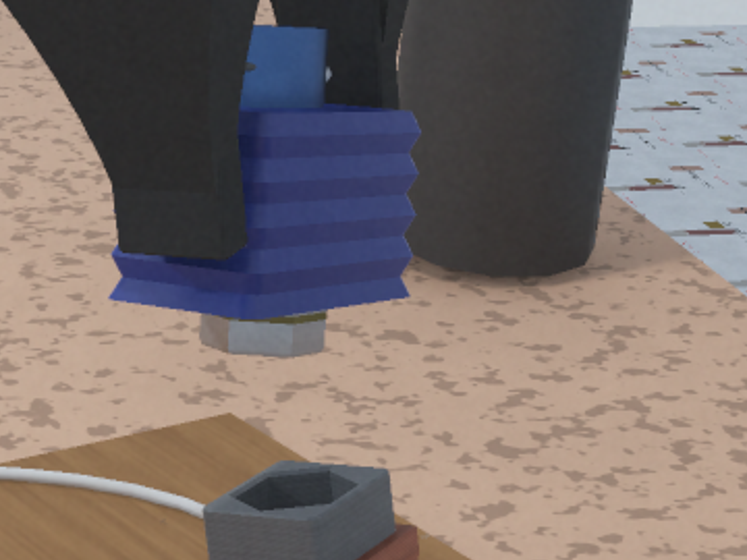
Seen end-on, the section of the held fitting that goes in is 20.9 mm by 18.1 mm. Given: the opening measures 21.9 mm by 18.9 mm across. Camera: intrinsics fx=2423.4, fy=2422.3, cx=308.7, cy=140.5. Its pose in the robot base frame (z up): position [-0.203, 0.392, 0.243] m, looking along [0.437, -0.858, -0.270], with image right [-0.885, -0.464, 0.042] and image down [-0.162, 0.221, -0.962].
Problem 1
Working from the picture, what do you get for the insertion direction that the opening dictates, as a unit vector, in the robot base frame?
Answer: [-0.18, 0.01, -0.98]

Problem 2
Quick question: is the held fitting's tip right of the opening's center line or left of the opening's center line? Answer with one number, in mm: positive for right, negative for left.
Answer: -3

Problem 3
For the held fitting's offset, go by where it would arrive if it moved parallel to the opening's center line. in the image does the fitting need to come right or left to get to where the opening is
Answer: right

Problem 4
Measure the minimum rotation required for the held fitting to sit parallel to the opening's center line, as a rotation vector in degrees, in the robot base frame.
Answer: [-11, 6, 2]

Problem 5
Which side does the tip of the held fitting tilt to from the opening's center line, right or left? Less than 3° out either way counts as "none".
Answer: left

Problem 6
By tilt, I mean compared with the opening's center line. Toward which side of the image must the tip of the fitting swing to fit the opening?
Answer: Right

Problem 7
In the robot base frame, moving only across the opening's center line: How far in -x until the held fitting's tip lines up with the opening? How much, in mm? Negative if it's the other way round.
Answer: 0

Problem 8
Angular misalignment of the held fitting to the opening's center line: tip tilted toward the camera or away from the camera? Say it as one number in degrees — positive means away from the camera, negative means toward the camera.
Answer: -7

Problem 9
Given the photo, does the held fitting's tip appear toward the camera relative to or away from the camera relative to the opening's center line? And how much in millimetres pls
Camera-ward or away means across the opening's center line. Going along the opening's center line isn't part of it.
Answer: toward, 4 mm

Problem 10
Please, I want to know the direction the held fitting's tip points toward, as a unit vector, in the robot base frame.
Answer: [-0.08, 0.20, -0.98]

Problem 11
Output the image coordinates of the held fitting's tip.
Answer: [261, 348]

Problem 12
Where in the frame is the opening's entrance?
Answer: [296, 488]

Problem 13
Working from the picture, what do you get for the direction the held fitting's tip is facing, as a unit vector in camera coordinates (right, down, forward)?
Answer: [-0.06, 1.00, 0.06]

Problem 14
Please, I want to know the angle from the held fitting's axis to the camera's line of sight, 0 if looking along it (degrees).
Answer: 82°

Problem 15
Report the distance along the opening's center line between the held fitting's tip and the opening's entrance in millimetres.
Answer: 26 mm

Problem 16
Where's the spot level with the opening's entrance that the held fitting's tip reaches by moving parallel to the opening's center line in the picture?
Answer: [279, 498]

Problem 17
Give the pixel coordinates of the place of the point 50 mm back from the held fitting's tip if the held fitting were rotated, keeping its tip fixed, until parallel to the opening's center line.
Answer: [225, 54]

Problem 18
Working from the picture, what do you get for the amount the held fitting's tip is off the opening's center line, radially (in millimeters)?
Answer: 5 mm
